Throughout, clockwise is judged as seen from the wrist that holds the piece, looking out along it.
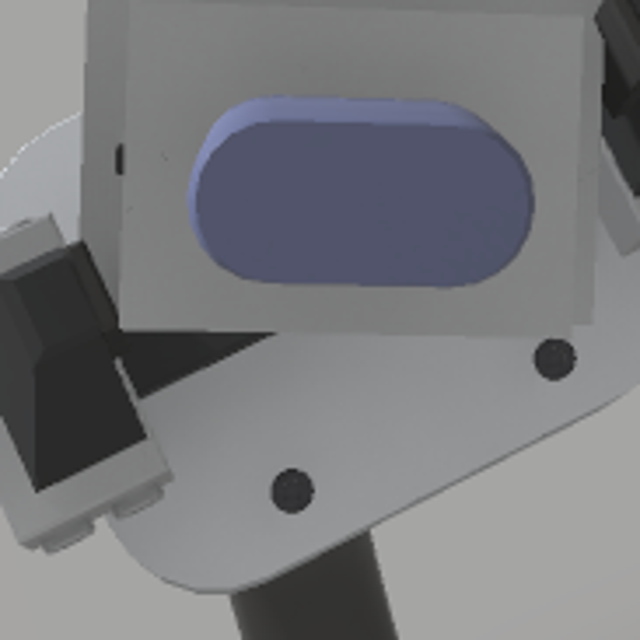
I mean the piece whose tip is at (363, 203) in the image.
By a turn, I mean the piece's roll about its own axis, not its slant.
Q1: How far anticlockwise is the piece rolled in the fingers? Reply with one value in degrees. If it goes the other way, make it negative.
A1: 26
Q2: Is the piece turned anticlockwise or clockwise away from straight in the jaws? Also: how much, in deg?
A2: Anticlockwise, 26 deg
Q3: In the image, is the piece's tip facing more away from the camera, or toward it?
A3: Toward
